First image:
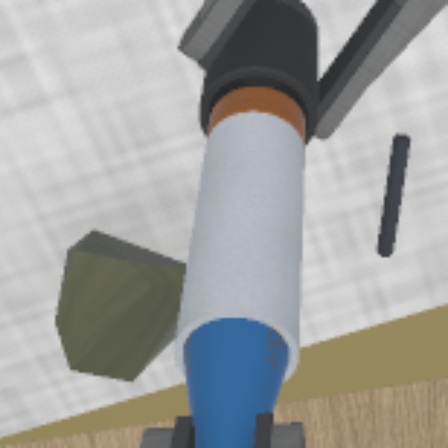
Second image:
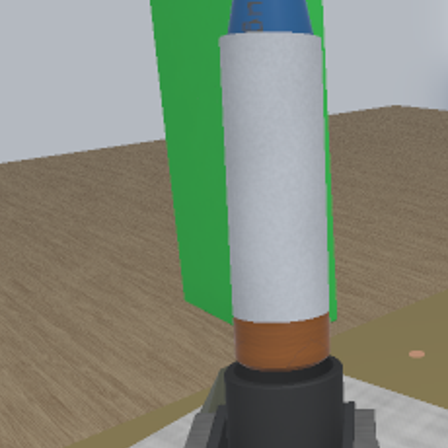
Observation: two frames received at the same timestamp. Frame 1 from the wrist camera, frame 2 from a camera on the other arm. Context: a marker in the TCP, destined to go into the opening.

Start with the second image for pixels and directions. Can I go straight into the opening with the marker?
Yes. It's lined up and straight, so push it straight in.
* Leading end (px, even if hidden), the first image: (258, 123)
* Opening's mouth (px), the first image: (258, 118)
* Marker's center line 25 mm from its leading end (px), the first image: (250, 202)
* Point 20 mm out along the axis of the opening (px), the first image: (252, 179)
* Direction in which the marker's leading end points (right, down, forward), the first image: [-0.03, -0.62, 0.78]
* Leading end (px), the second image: (283, 357)
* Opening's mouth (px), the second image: (284, 366)
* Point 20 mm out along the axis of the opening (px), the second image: (280, 268)
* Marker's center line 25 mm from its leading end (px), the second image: (278, 234)
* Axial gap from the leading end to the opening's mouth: 0.2 cm
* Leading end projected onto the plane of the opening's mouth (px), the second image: (283, 366)
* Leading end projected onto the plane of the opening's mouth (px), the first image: (258, 118)
